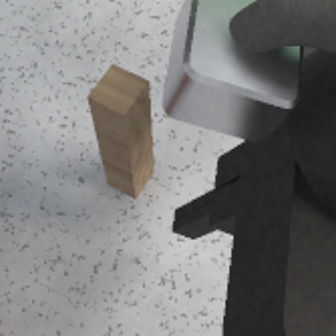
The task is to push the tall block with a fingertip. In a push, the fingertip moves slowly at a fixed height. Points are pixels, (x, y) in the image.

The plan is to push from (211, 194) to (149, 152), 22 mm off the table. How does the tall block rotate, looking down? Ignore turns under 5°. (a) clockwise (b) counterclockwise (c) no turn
b
